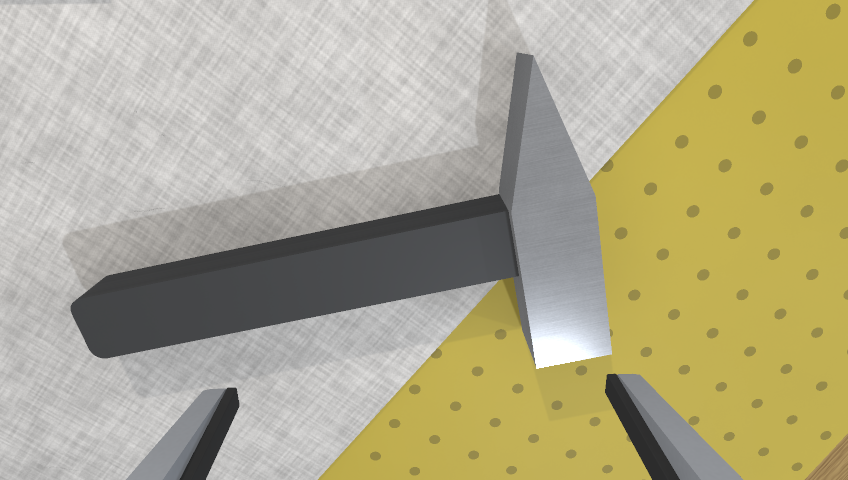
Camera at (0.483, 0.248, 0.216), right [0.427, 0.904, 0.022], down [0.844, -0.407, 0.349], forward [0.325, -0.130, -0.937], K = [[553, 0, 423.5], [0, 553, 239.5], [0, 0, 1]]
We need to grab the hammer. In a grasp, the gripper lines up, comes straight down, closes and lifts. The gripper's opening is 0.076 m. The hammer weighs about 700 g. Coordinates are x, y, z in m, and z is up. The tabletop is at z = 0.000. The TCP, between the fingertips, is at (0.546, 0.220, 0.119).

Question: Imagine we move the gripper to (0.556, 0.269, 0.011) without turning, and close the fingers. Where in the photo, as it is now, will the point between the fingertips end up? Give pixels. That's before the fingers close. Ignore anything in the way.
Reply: (542, 190)

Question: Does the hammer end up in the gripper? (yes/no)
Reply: yes
